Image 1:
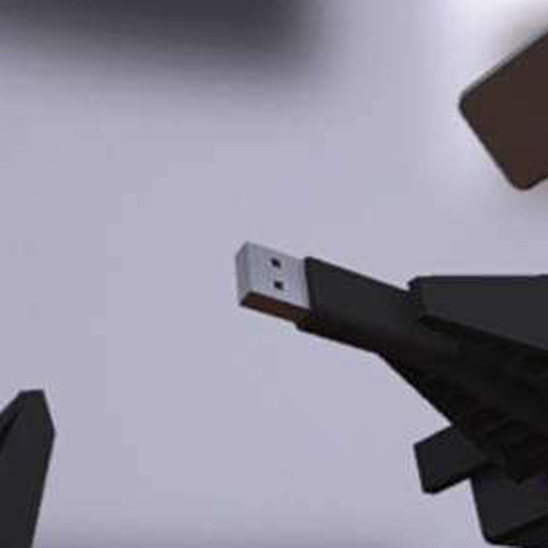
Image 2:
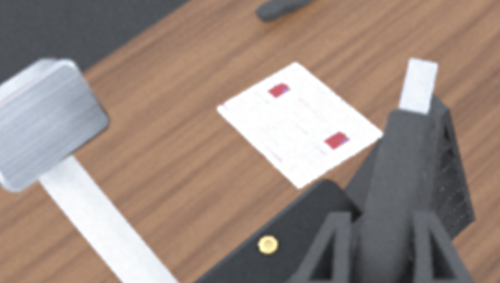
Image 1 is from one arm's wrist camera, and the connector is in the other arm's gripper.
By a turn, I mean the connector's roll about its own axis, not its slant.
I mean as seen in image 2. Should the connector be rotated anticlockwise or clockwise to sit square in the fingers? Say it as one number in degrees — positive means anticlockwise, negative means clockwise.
6.6
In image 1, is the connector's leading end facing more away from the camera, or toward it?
Toward
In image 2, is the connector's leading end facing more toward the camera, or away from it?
Away
